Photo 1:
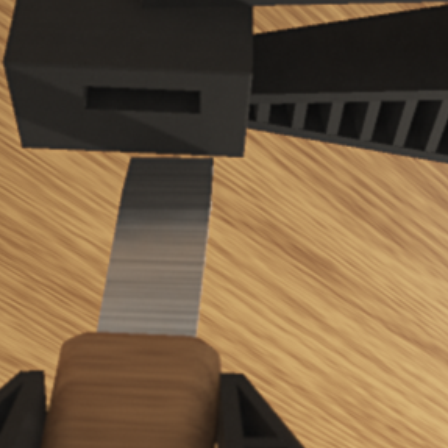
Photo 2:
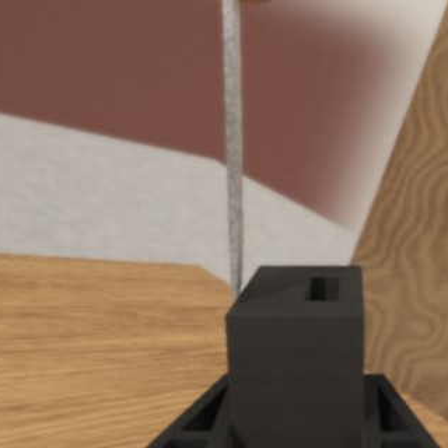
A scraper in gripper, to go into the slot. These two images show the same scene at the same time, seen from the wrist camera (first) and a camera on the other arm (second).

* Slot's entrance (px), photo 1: [142, 100]
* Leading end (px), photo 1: [172, 158]
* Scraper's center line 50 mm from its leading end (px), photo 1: [135, 414]
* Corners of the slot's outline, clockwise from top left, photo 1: [82, 85], [200, 90], [200, 114], [85, 109]
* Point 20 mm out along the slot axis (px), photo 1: [131, 197]
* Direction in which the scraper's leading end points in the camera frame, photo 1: [0.10, -0.87, 0.48]
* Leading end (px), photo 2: [237, 290]
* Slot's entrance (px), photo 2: [323, 288]
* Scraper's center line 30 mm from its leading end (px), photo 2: [233, 66]
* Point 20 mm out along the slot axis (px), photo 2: [322, 148]
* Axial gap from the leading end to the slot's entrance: 0.5 mm
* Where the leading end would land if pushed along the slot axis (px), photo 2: [237, 294]
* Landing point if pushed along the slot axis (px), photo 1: [172, 156]
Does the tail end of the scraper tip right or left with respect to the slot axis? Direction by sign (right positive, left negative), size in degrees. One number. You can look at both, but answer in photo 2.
1
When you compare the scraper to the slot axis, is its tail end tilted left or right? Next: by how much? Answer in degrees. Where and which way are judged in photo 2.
Right, 1°
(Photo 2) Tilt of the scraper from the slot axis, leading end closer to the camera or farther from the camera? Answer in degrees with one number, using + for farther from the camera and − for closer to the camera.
-3
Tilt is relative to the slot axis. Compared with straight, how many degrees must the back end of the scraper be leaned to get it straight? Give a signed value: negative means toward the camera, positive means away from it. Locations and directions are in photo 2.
-3°
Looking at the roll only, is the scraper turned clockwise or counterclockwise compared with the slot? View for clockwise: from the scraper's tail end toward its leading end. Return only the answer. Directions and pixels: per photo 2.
Counterclockwise
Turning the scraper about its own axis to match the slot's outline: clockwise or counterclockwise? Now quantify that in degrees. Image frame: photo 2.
Clockwise, 5°
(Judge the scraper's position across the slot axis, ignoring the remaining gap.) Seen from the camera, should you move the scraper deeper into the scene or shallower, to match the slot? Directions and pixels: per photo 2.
Deeper
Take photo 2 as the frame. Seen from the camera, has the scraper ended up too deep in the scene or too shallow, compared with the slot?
Too shallow
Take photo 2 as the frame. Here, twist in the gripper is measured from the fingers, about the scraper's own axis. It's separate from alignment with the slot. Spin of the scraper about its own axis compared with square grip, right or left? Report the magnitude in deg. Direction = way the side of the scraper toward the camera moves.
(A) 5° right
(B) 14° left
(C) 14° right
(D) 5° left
A
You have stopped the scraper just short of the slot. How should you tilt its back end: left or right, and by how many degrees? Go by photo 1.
Right, 3°
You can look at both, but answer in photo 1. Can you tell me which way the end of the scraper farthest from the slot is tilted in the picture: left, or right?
Left
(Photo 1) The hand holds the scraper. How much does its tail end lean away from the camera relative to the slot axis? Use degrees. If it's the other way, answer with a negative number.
-1
